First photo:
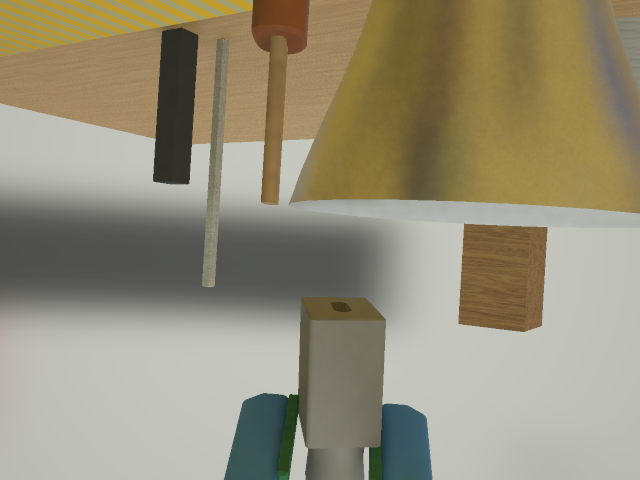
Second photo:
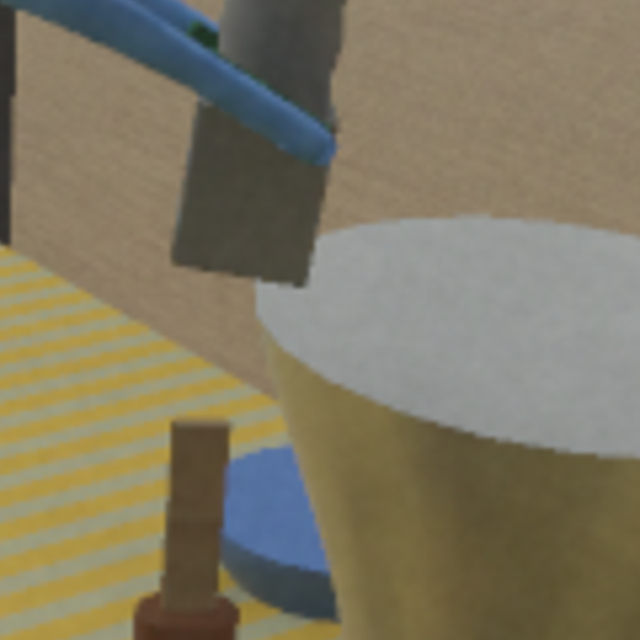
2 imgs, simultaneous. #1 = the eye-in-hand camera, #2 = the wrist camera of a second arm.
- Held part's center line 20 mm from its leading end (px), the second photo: (268, 100)
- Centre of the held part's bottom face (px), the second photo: (238, 262)
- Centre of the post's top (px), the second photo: (201, 422)
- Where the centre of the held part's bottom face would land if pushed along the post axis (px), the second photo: (229, 382)

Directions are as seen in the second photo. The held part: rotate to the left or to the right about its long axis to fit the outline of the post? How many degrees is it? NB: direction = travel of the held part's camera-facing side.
8 deg right

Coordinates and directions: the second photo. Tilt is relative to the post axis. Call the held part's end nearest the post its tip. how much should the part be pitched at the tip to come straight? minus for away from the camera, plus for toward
-2°

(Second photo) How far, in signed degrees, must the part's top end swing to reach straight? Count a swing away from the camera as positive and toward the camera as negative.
-2°
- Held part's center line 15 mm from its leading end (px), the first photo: (337, 398)

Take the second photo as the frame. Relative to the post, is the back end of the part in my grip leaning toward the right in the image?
Yes

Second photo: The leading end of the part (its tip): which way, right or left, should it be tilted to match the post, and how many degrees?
Right, 6°
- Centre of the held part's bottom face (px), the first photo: (340, 306)
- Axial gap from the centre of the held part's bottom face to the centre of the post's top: 15.5 mm
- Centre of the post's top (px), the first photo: (269, 203)

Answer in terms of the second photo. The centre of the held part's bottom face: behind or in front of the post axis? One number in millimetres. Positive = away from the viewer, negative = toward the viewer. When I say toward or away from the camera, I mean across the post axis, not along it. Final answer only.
12.4

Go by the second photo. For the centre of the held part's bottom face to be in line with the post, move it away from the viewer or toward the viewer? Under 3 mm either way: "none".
Toward

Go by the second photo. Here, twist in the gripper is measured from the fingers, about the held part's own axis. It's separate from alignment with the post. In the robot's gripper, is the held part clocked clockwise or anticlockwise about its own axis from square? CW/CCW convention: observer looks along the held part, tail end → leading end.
Clockwise
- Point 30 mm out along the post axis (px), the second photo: (219, 175)
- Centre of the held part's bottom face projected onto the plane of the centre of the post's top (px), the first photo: (346, 209)
